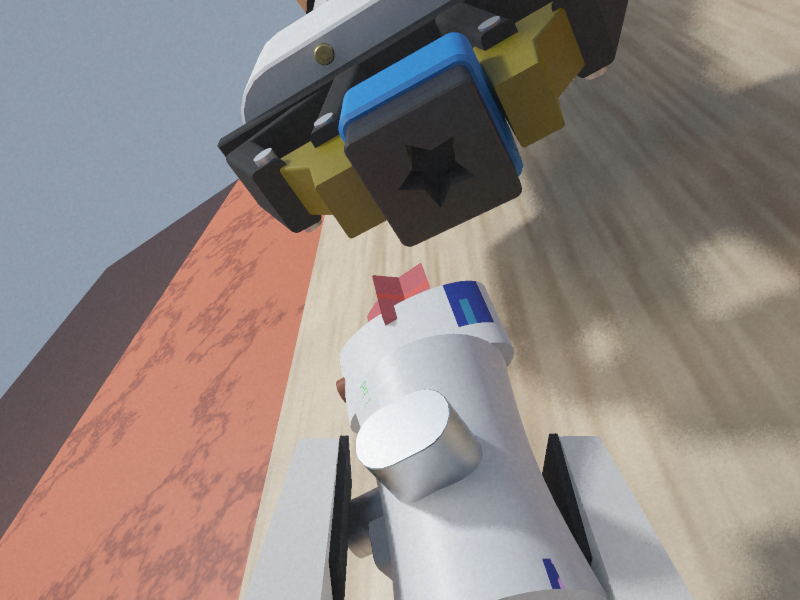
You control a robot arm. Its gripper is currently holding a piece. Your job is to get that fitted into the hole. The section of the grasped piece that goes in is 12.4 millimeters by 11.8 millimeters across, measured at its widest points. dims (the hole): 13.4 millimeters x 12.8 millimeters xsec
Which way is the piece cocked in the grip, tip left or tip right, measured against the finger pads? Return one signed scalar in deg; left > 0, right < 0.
+9

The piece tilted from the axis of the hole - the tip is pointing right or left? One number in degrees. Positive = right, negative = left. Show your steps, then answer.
Tip at [402, 294]
30 mm back along its center line: [446, 441]
If it were straight, that would be at [404, 440]
The difference has a component of 41.1 px right
At about 8.39 px/mm, that's 41.1 / 8.39 = 4.9 mm
Its tail end leans asin(4.9 / 30) = 9° that way, so its tip points left
Final answer: -9

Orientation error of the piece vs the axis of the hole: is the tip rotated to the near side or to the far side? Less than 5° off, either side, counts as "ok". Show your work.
If it were straight, the piece would be seen about 35° from end-on
It's seen about 38° from end-on
Its tail end leans 38 - 35 = 3° to the far side, so its tip points to the near side
Final answer: ok

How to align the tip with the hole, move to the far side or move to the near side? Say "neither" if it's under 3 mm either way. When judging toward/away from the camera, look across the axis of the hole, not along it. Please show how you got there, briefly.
Tip at [402, 294], hole at [434, 171]
Gap along the axis ≈ 20.8 mm
Pushed straight in, it lands at [401, 227]
Its miss has a component of 53.9 px to the far side
Scale that way ≈ 5.15 px/mm
Offset = 53.9 / 5.15 = 10.5 mm
Final answer: Near side
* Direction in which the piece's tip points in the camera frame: [-0.17, -0.61, 0.78]
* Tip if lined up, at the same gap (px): [441, 233]
